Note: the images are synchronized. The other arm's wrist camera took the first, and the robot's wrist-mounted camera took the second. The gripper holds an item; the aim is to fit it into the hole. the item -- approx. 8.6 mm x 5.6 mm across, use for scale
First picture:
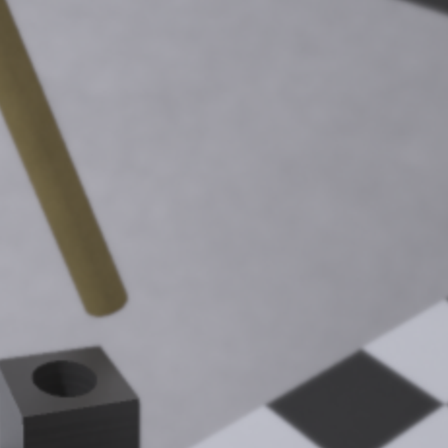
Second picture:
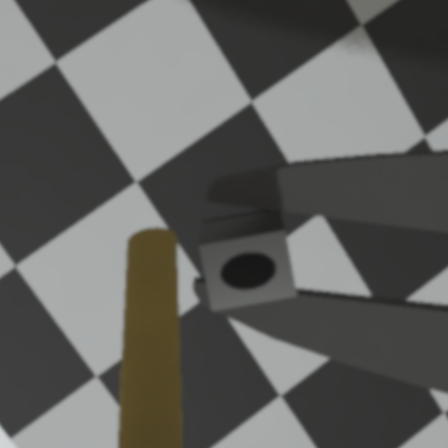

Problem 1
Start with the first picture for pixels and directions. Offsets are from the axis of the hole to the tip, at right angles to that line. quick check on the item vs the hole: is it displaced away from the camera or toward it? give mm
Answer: away from the camera, 16.8 mm

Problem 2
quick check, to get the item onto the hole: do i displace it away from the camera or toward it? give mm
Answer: toward the camera, 16.8 mm

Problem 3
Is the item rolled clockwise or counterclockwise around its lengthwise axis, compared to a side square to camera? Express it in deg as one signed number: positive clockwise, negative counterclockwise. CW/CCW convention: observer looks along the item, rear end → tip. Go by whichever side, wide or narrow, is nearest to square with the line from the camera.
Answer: -7

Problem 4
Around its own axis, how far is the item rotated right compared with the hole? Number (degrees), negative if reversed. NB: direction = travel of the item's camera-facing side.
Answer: -1

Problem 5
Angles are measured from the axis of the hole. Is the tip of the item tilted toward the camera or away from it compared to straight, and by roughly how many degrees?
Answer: Away from the camera, 5°

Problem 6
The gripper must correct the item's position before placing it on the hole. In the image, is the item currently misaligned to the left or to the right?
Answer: To the right

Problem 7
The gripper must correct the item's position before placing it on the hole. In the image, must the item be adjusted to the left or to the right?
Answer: To the left

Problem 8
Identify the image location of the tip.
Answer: (106, 301)

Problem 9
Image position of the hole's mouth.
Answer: (64, 378)

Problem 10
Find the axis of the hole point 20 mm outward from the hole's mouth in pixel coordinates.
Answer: (60, 194)

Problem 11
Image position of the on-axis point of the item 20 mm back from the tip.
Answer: (44, 155)

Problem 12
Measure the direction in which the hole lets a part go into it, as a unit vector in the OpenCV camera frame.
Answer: [0.01, 0.99, 0.15]

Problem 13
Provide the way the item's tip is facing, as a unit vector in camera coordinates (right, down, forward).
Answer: [0.35, 0.91, 0.24]

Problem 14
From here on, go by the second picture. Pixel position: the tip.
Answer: (152, 240)

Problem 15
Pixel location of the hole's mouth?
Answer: (248, 271)

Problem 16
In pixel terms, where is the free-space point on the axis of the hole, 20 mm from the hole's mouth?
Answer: (251, 308)

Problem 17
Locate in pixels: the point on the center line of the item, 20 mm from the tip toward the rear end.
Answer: (151, 316)

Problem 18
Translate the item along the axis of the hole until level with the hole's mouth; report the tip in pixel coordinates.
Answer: (153, 237)

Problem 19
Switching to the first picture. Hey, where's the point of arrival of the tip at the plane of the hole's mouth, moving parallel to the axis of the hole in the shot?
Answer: (106, 320)

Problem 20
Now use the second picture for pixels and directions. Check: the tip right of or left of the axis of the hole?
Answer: left

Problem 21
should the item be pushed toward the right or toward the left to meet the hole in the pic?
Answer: toward the right
